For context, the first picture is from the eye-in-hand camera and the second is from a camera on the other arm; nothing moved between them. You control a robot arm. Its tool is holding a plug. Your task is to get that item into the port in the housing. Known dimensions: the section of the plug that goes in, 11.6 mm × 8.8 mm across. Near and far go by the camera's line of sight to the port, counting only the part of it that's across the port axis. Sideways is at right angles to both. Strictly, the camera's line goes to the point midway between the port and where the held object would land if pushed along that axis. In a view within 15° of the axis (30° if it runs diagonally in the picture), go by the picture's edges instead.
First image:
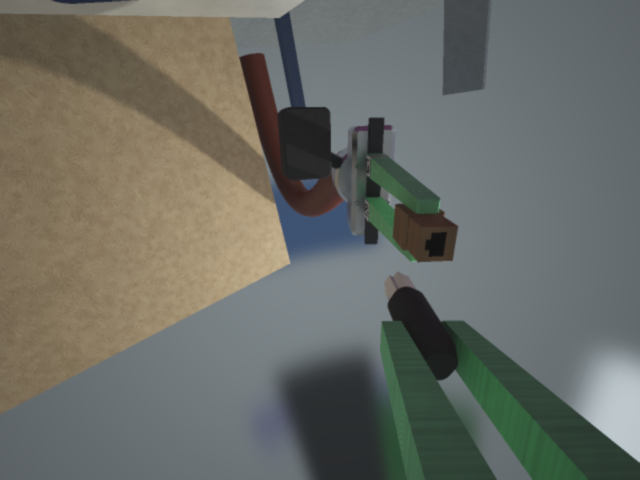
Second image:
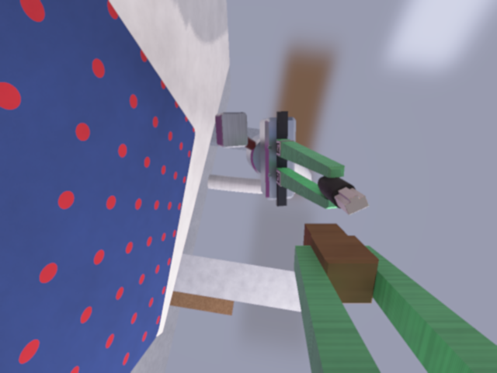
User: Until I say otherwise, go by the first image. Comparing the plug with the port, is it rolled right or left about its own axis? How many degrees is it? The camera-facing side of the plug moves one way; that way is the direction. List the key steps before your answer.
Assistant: Across its leading end, its midline runs from [389, 292] to [402, 273]
Matched to the port, that would run from [395, 293] to [397, 272]
So it's rolled about 28° right
Final answer: 28 degrees right
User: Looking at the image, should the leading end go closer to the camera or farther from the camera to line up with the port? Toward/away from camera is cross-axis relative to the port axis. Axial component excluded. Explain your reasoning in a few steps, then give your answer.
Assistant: The first image: leading end at [396, 283], port at [437, 244]
The second image: leading end at [357, 205], port at [319, 237]
Let g be the gap along the axis, d the offset away from the first image's camera, and s the offset to the right in the first image
s ≈ -25.9 mm
In the first image it looks -0.1 mm out along the axis: 0.55 g + 0.82 d + 0.14 s = -0.1
In the second image it looks 4.1 mm out along the axis: 0.53 g - 0.81 d - 0.25 s = 4.1
Solving: g = 1.0 mm, d = 3.6 mm
Final answer: Closer
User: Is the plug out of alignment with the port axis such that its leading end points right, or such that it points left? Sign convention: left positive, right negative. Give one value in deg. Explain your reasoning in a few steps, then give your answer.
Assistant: Leading end at [396, 283]
50 mm back along its center line: [438, 366]
If it were straight, that would be at [442, 365]
The difference has a component of 3.8 px left
At about 3.18 px/mm, that's 3.8 / 3.18 = 1.2 mm
Its rear end leans asin(1.2 / 50) = 1° that way, so its leading end points right
Final answer: -1
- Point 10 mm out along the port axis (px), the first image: [447, 253]
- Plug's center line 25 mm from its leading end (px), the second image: [338, 191]
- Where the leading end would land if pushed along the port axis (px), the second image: [357, 206]
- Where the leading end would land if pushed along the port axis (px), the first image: [395, 282]
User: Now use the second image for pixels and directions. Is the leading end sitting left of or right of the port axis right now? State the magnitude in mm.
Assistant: 26.2 mm right
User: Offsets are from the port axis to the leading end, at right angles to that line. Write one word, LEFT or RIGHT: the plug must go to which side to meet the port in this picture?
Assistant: LEFT
